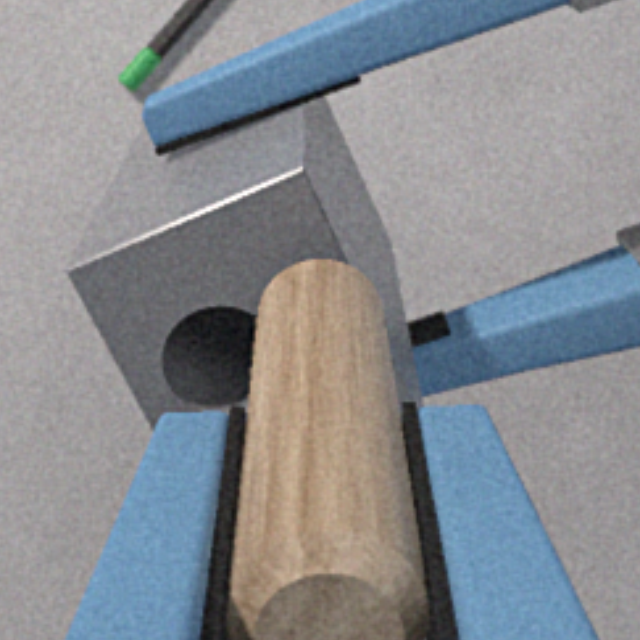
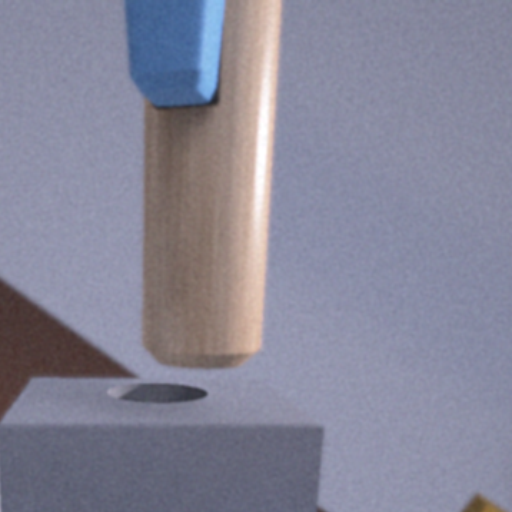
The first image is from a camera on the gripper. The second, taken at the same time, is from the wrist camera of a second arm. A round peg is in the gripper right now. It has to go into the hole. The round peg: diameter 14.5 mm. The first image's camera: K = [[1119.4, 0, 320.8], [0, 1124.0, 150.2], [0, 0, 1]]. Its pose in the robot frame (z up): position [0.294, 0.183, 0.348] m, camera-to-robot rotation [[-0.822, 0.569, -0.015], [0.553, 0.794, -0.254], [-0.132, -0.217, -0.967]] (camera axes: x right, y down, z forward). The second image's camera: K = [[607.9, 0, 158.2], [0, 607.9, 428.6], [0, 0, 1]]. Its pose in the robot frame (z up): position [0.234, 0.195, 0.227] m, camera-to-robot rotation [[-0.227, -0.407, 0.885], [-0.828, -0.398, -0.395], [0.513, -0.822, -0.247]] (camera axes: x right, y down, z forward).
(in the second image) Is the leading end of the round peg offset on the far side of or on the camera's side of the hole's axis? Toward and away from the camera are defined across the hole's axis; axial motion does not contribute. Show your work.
The second image: tip at [200, 362], hole at [157, 392]
The first image: tip at [320, 311], hole at [222, 361]
Let g be the gap along the axis, d the offset away from the second image's camera, and s the offset to the right in the second image
s ≈ 5.6 mm
In the second image it looks 3.8 mm out along the axis: 0.98 g + 0.2 d - 0.01 s = 3.8
In the first image it looks 10.4 mm across the axis (right is positive): -0.89 d - 0.46 s = 10.4
Solving: g = 6.9 mm, d = -14.6 mm
=> Camera's side
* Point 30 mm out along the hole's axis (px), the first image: [199, 502]
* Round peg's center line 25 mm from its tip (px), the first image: [323, 421]
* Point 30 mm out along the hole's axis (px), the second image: [161, 177]
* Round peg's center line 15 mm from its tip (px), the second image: [204, 235]
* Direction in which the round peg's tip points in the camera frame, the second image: [-0.02, 0.97, 0.26]
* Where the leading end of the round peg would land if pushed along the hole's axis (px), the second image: [198, 416]
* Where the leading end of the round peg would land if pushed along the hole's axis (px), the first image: [320, 287]
